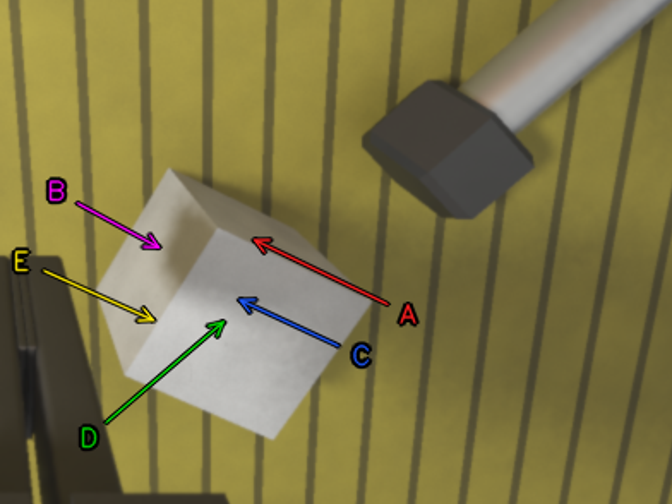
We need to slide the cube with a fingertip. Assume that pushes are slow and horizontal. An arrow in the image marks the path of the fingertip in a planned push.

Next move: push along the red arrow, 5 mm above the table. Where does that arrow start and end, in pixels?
From (387, 304) to (254, 240)

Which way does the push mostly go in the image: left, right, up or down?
left

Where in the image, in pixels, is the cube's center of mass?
(217, 295)

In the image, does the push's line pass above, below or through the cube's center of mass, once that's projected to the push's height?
Above it

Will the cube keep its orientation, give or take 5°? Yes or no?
No
